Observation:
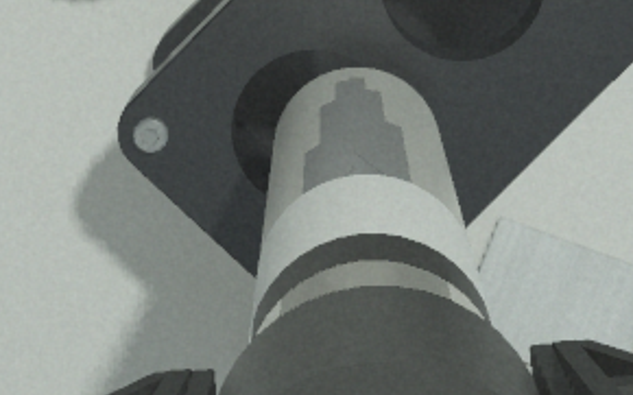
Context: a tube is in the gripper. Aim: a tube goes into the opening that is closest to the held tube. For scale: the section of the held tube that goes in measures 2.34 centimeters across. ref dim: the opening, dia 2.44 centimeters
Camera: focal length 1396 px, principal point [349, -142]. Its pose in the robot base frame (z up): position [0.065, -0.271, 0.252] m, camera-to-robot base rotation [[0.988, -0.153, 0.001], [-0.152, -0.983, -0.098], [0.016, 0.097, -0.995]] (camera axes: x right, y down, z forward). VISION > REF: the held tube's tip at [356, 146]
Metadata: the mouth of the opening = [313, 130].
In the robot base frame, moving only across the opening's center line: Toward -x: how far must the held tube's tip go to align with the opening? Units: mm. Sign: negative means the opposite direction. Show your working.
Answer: Move to the right ≈ -6.2 mm, along [0.99, -0.13, 0.00]
Move away from the viewer ≈ 0.2 mm, along [-0.13, -0.99, 0.00]
x: -6.2 × 0.99 + 0.2 × -0.13 = -6.2 mm
Final answer: 6.2

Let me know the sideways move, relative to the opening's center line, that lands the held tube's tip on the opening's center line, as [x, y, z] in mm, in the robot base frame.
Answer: [-6.1, 0.6, 0.0]

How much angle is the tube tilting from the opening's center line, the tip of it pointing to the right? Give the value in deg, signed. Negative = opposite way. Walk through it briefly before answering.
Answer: Tip at [356, 146]
50 mm back along its center line: [367, 290]
If it were straight, that would be at [367, 290]
The difference has a component of 0.0 px to the left
At about 9.49 px/mm, that's 0.0 / 9.49 = 0.0 mm
Its tail end leans asin(0.0 / 50) = 0° that way
Final answer: 0

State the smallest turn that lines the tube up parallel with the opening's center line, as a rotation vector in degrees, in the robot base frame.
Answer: [0, 0, 0]
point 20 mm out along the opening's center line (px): [312, 174]
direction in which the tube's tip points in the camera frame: [-0.02, -0.10, 1.00]
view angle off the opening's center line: 17°
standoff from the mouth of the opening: 9.3 mm
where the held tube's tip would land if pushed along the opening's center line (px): [355, 127]
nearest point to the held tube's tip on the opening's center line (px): [313, 149]
